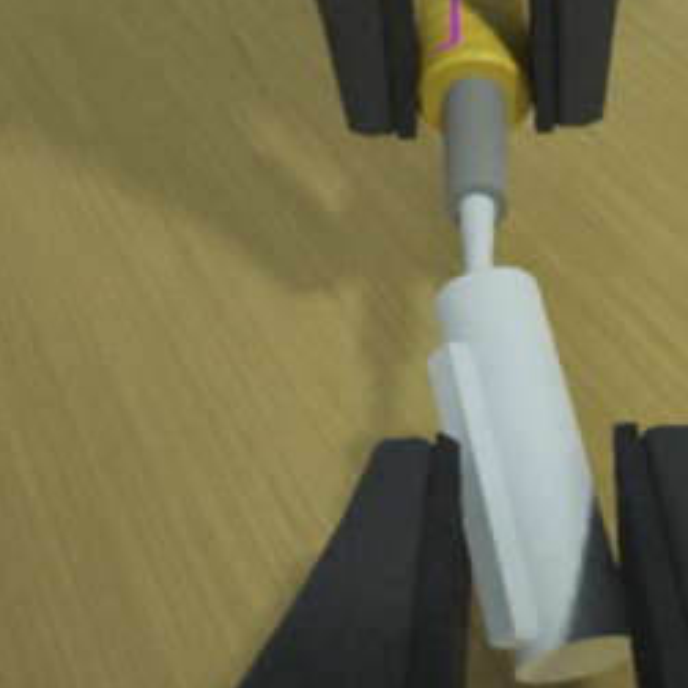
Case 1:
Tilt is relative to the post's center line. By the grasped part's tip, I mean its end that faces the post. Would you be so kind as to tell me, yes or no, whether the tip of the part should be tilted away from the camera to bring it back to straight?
Yes
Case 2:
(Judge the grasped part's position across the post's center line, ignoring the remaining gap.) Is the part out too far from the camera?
No
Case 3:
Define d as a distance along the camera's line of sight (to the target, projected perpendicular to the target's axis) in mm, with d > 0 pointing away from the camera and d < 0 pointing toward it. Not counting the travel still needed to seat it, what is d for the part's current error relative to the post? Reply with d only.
-0.8
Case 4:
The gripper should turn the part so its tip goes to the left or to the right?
So the tip goes to the right.
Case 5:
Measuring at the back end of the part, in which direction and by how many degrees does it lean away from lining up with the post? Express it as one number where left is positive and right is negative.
-11.3°
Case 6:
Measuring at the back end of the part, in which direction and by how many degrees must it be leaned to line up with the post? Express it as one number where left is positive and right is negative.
+11.3°
